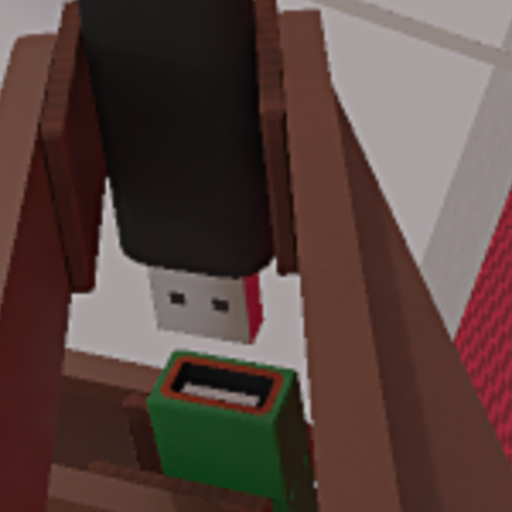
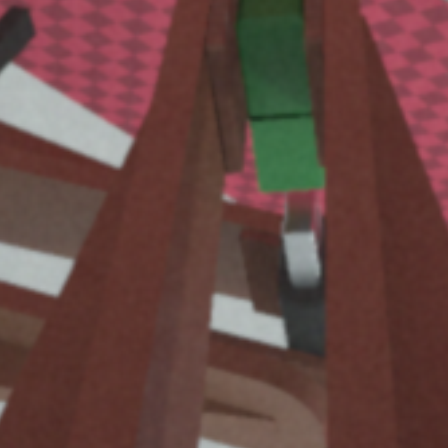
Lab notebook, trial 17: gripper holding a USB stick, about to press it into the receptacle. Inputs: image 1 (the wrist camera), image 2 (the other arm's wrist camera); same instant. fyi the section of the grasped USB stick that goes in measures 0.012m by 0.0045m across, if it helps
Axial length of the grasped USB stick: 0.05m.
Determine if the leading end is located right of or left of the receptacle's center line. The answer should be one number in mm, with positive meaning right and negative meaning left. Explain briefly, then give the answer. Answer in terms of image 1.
Leading end at (210, 325), receptacle at (222, 384)
Gap along the axis ≈ 9.8 mm
Pushed straight in, it lands at (222, 384)
Its miss has a component of 0.3 px right
Scale that way ≈ 8.25 px/mm
Offset = 0.3 / 8.25 = 0.0 mm
=> 0.0

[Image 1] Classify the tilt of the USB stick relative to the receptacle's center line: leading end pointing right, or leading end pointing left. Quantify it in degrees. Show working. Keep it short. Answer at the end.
Leading end at (210, 325)
30 mm back along its center line: (181, 117)
If it were straight, that would be at (170, 119)
The difference has a component of 11.2 px right
At about 9.33 px/mm, that's 11.2 / 9.33 = 1.2 mm
Its rear end leans asin(1.2 / 30) = 2° that way, so its leading end points left
=> 2° left

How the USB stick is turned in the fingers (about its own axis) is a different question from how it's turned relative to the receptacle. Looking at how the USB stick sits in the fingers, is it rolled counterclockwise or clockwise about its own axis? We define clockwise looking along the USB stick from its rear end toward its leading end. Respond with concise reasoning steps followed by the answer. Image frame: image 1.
Across its leading end, its midline runs from (163, 317) to (259, 333)
Square in the fingers, that would run from (160, 329) to (261, 321)
So it's rolled about 20° clockwise
=> clockwise

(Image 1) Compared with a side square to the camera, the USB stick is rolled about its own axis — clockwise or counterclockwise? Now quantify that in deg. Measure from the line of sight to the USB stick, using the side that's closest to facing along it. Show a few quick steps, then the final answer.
Across its leading end, its midline runs from (163, 317) to (259, 333)
Square to the camera, that would run from (160, 333) to (261, 317)
So it's rolled about 26° clockwise
=> 26° clockwise
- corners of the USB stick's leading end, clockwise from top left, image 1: (170, 304), (264, 320), (252, 347), (156, 330)
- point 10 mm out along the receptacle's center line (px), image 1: (210, 323)
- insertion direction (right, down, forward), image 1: [0.14, 0.87, 0.48]
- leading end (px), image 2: (299, 201)
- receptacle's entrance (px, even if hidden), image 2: (293, 151)
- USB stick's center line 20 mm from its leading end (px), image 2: (313, 291)
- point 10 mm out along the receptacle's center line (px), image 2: (299, 203)
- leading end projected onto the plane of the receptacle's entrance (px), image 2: (293, 151)
